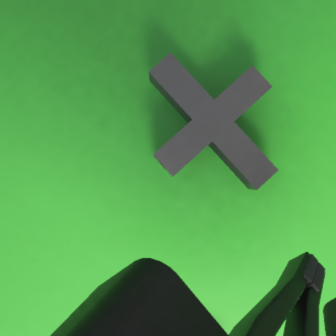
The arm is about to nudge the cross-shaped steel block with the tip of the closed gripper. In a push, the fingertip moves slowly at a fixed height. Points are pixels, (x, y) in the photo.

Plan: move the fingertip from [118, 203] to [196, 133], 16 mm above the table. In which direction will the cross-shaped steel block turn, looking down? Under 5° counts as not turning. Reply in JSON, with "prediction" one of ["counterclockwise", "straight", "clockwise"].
{"prediction": "straight"}
